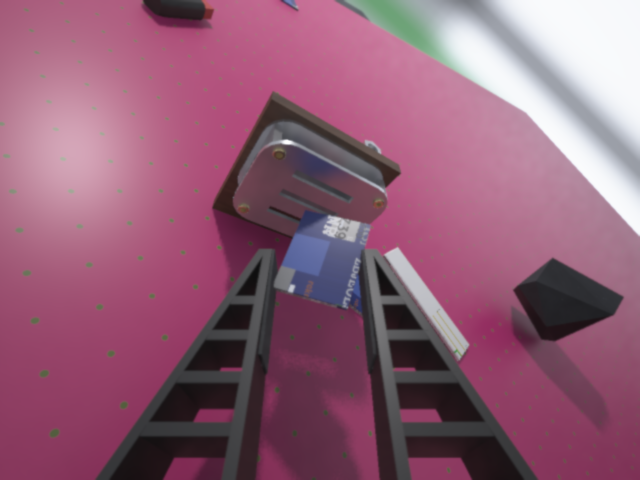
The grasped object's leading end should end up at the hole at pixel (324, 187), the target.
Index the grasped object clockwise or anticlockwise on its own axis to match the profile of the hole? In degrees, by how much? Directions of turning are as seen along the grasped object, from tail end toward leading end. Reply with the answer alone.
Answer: 33° clockwise
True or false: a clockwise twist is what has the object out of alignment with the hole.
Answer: False
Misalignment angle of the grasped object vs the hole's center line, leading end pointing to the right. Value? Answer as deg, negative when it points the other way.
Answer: +19
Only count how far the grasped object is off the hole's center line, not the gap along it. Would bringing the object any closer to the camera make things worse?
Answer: No
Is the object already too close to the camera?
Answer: No
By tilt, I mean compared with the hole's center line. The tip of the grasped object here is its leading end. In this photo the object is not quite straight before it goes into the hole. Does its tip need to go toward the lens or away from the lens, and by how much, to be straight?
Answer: Away from the lens, 5°
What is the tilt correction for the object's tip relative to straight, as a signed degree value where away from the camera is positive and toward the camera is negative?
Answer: +5°
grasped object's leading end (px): (337, 218)
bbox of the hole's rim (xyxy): [291, 169, 354, 203]
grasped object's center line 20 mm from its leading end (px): (320, 265)
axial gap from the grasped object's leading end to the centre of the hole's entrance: 12 mm
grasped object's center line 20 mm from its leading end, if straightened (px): (340, 264)
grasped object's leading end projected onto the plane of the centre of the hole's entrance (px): (335, 195)
